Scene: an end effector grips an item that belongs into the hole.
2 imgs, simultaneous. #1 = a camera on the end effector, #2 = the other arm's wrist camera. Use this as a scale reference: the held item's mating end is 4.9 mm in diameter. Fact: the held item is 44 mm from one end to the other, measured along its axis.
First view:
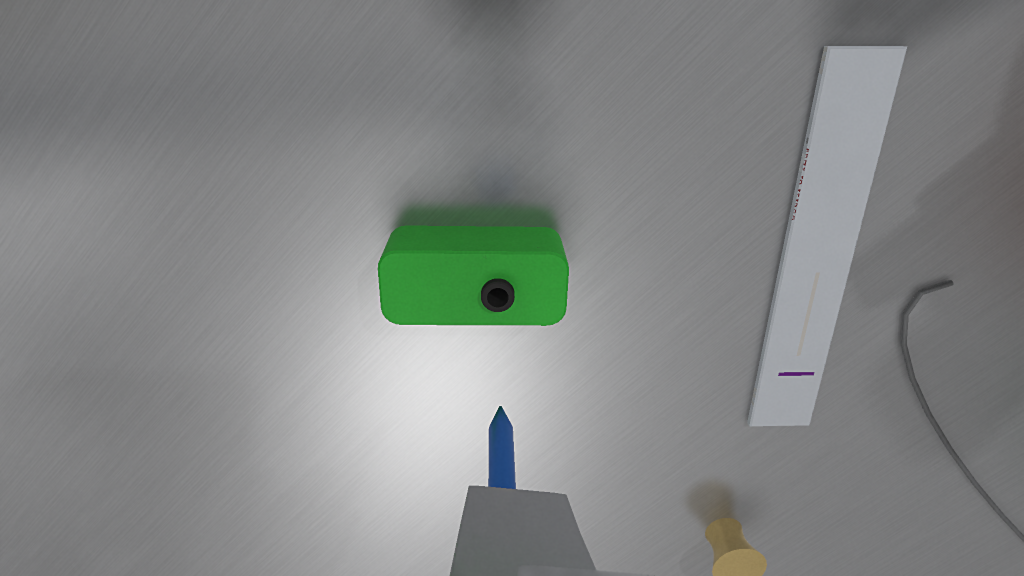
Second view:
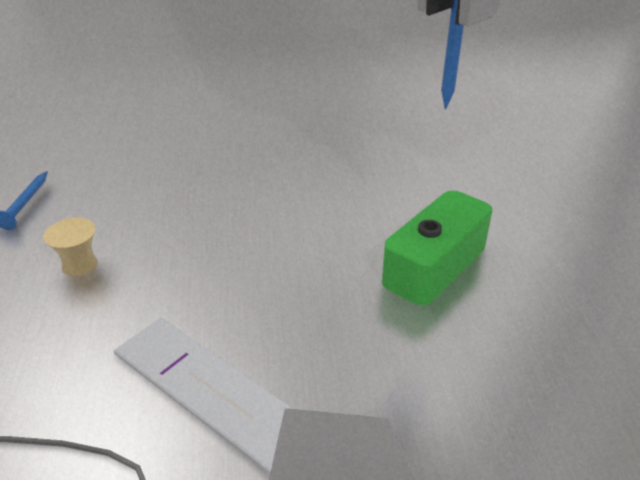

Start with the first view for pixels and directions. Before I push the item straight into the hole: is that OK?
Yes. It's lined up and straight, so slide it straight in.
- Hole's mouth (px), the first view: (497,297)
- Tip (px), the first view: (500,407)
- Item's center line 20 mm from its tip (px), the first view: (501,472)
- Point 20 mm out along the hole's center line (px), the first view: (498,331)
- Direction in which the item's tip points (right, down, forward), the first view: [-0.03, -0.43, 0.90]
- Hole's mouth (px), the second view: (430,225)
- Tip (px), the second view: (445,109)
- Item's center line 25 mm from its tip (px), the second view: (454,41)
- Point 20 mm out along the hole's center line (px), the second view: (435,185)
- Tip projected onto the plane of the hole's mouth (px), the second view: (430,225)
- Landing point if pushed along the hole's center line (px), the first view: (498,297)

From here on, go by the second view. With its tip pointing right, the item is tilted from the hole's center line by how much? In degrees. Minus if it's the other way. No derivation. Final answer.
0
